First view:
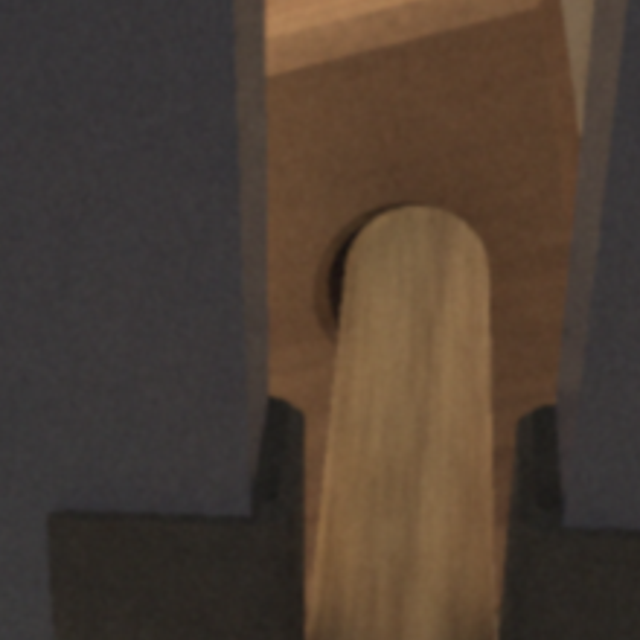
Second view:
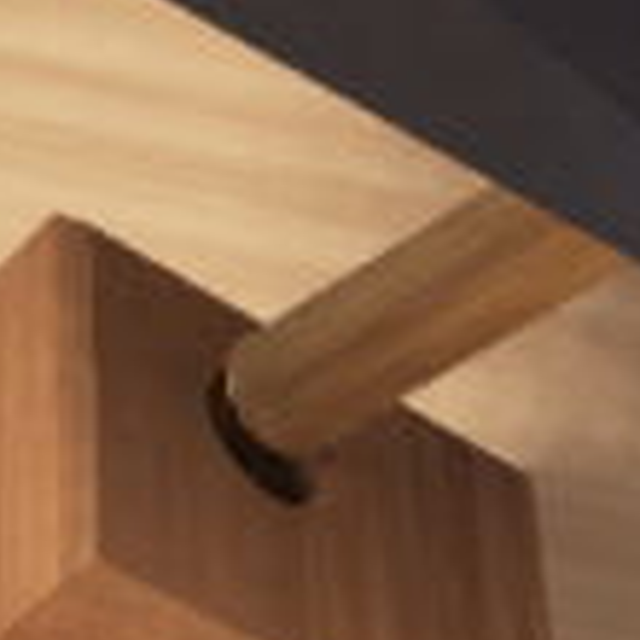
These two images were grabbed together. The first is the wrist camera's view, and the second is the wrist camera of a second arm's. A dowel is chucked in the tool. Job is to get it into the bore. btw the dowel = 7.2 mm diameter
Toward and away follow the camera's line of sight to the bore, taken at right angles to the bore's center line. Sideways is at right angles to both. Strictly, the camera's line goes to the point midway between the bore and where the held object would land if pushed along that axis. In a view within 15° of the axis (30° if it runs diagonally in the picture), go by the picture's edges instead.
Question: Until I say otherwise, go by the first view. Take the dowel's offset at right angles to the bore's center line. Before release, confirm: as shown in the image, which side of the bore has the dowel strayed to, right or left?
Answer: Right
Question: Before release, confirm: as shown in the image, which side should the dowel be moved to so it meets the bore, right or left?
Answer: Left
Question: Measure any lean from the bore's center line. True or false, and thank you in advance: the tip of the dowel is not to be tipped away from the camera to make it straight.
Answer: False
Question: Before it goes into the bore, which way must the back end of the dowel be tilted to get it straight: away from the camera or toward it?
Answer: The back end must be tilted 5° toward the camera.
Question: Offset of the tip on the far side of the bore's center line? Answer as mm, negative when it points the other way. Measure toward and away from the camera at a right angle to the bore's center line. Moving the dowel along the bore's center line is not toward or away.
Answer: -1
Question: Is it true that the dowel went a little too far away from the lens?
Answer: No
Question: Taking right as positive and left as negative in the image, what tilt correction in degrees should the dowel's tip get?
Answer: -8°
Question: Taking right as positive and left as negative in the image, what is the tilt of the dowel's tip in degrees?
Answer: 8°
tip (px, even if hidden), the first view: (417, 264)
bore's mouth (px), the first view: (401, 290)
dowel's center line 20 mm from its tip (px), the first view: (407, 477)
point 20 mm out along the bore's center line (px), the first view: (443, 452)
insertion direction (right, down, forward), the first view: [-0.03, -0.56, 0.83]
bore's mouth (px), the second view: (273, 438)
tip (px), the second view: (262, 404)
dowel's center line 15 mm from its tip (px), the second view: (467, 280)
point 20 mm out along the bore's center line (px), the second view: (522, 217)
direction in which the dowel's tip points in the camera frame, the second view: [-0.77, 0.46, 0.44]
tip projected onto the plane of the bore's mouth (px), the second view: (252, 413)
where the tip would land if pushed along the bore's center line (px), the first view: (415, 259)
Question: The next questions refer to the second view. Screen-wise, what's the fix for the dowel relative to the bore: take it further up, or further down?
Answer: Take it further down on the screen.
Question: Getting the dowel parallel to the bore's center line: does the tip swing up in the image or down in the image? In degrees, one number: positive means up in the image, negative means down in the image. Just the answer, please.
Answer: -9
